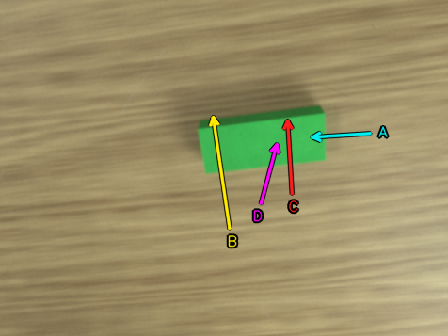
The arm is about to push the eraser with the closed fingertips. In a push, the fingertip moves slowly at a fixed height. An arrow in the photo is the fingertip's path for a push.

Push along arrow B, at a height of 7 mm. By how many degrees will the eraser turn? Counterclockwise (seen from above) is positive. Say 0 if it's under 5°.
-45

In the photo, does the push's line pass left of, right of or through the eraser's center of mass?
Left of it
